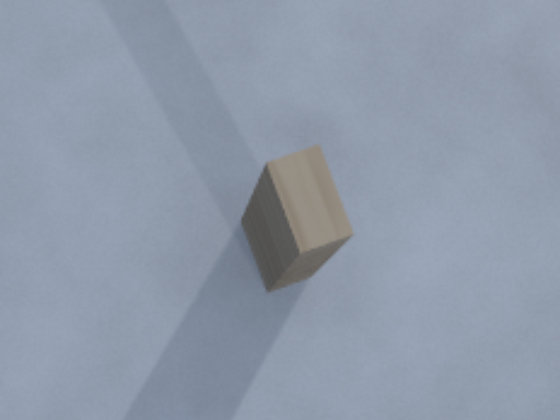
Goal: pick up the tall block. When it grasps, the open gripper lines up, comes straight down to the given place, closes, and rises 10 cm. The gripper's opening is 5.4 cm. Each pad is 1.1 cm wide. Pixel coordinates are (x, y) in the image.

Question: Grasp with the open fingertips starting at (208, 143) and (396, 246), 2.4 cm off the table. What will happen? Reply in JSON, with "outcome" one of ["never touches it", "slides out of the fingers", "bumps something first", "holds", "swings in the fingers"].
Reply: {"outcome": "slides out of the fingers"}
